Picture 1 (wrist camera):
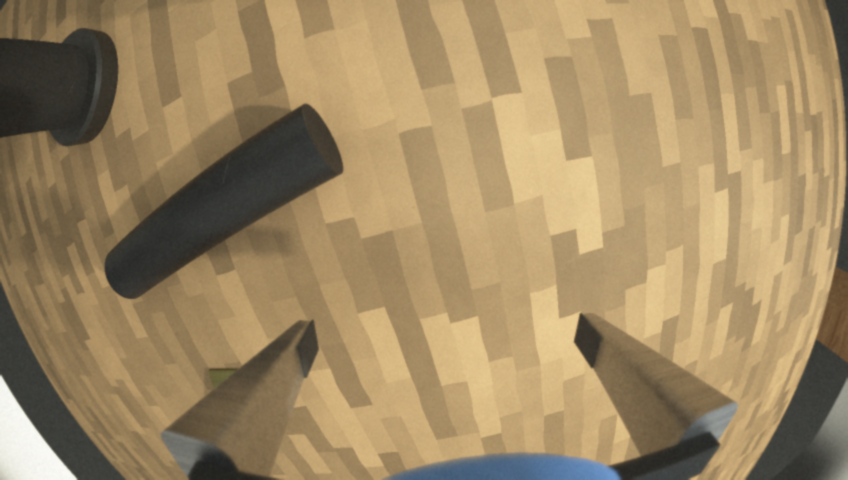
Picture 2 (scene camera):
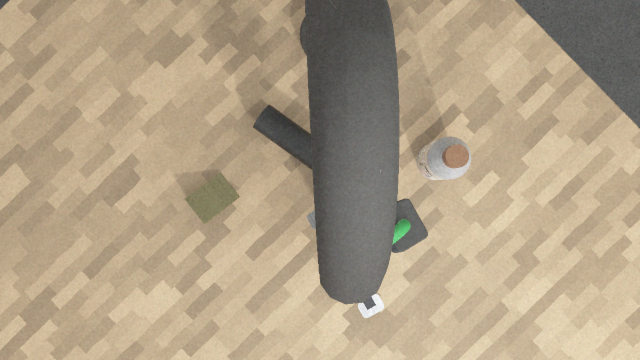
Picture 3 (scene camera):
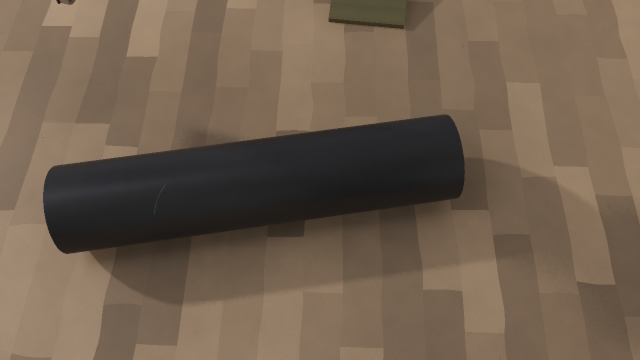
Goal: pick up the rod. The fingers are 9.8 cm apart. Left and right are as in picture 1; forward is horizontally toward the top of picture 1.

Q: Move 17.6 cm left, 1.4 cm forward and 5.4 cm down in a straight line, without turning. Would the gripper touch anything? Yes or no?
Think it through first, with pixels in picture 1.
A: Path of the gripper's tip: (450, 335) to (151, 248)
Height above the table: 8.0 cm to 2.6 cm
After 14.0 cm, a finger hits the rod at (132, 262).
Answer: Yes
